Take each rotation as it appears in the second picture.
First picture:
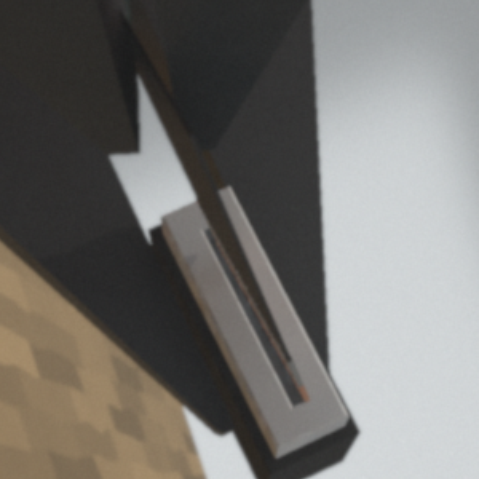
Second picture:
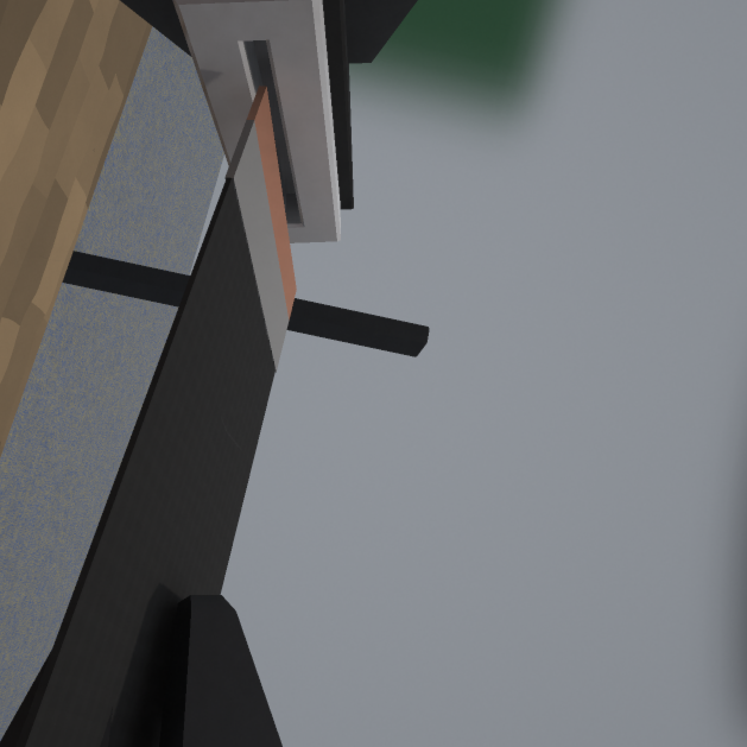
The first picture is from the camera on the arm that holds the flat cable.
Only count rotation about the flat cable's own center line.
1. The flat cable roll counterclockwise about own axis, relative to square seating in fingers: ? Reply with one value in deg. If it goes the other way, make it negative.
+23
